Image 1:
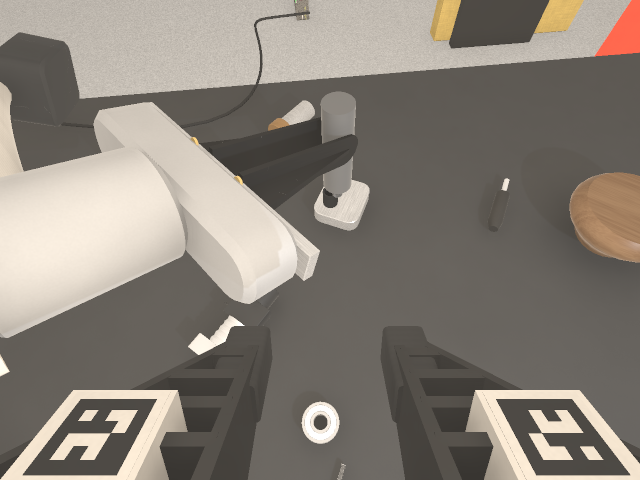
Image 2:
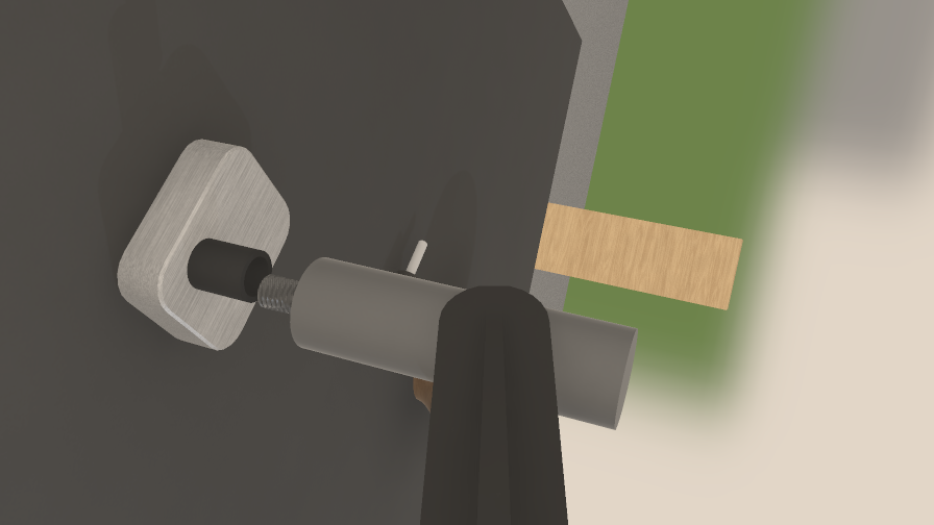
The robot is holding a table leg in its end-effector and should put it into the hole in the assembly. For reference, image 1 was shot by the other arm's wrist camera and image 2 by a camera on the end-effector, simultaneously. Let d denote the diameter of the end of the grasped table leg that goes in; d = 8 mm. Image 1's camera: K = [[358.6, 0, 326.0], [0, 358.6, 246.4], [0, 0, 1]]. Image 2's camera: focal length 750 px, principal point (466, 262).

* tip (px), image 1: (337, 193)
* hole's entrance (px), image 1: (330, 191)
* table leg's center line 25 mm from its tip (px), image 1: (337, 171)
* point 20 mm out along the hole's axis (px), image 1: (330, 173)
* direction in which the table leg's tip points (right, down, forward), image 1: [0.02, 0.51, 0.86]
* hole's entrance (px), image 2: (256, 276)
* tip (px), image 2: (266, 290)
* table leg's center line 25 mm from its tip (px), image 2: (365, 314)
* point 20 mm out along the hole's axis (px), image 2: (336, 296)
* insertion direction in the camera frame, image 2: [-0.93, -0.21, 0.29]
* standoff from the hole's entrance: 0.2 mm
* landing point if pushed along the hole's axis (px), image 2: (266, 290)
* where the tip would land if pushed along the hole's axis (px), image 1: (337, 194)
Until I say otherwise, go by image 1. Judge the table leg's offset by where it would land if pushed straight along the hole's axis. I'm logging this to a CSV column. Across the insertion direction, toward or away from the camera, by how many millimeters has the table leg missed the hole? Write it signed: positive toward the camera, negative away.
2.6
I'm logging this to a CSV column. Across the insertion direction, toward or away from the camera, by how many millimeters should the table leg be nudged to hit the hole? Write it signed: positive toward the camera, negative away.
-2.6
